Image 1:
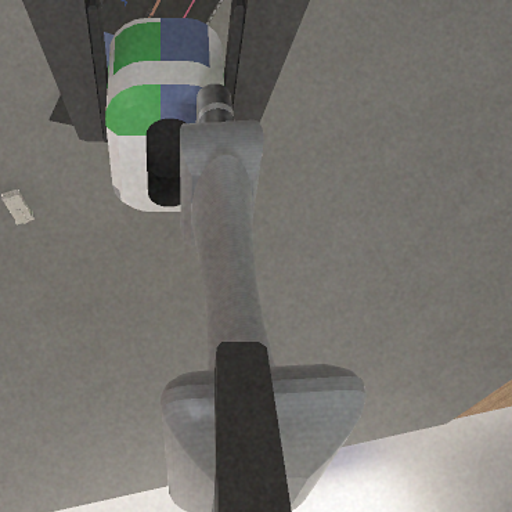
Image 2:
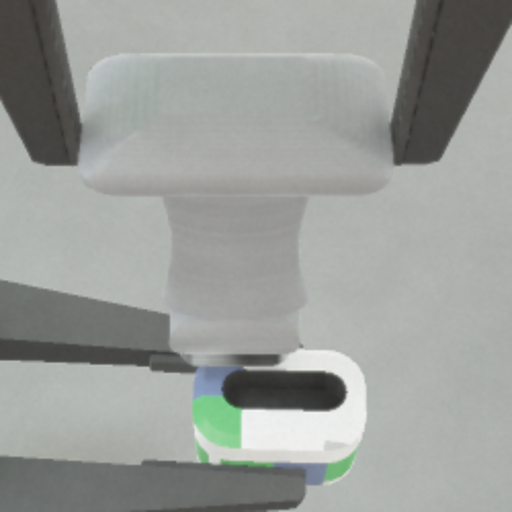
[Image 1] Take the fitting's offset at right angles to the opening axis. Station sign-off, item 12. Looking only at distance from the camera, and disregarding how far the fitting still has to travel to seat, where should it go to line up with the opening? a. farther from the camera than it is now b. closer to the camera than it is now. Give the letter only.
a
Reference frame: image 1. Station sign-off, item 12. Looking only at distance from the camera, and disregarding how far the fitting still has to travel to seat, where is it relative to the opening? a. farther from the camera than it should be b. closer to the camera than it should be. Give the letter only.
b
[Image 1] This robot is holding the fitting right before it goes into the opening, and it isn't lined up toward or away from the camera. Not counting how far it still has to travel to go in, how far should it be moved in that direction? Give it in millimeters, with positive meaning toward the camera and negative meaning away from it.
-10 mm
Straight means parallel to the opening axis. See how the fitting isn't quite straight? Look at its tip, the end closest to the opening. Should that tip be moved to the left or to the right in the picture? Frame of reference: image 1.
Right
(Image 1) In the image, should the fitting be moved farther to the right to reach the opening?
No
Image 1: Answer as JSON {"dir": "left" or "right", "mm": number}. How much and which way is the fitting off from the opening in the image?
{"dir": "right", "mm": 8}
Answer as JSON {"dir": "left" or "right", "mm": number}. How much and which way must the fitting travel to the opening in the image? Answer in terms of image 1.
{"dir": "left", "mm": 8}
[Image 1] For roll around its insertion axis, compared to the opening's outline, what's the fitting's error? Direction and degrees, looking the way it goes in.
Counterclockwise 2°
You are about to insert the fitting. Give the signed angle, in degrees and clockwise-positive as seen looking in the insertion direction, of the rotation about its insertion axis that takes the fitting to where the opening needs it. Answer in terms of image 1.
+2°
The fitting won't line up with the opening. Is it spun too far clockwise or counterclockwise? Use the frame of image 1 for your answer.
It's spun 2° too far counterclockwise.
